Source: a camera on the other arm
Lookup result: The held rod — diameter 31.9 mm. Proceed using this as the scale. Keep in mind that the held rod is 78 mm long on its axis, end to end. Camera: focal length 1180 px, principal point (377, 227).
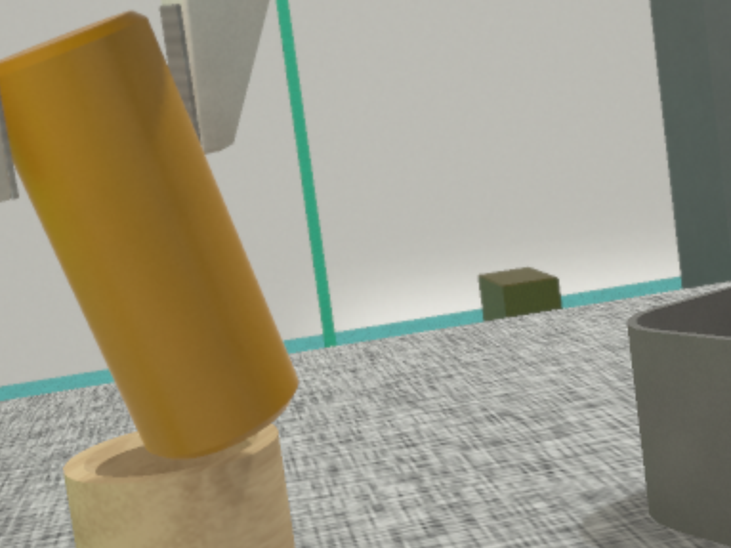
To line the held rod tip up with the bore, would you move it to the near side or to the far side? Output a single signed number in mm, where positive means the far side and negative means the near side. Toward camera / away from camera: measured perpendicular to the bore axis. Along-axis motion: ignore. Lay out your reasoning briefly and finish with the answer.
Lower end at (225, 418), bore at (172, 448)
Gap along the axis ≈ 9.2 mm
Pushed straight in, it lands at (232, 464)
Its miss has a component of 27.2 px to the near side
Scale that way ≈ 1.27 px/mm
Offset = 27.2 / 1.27 = 21.4 mm
Final answer: 21.4
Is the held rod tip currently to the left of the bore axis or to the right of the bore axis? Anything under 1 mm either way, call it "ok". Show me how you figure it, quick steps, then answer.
Lower end at (225, 418), bore at (172, 448)
Gap along the axis ≈ 9.2 mm
Pushed straight in, it lands at (232, 464)
Its miss has a component of 56.9 px right
Scale that way ≈ 5.01 px/mm
Offset = 56.9 / 5.01 = 11.4 mm
Final answer: Right
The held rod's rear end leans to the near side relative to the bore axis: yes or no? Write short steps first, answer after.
If it were straight, the held rod would be seen about 77° from end-on
It's seen about 69° from end-on
Its rear end leans 77 - 69 = 8° to the near side, so its lower end points to the far side
Final answer: Yes
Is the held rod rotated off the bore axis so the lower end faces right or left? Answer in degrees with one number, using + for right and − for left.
14
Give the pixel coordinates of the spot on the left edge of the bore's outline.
(93, 462)
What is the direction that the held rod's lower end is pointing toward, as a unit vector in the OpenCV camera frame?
[0.34, 0.90, 0.27]
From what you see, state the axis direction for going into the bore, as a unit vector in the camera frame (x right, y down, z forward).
[0.13, 0.99, 0.09]
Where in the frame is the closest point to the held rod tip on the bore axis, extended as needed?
(165, 405)
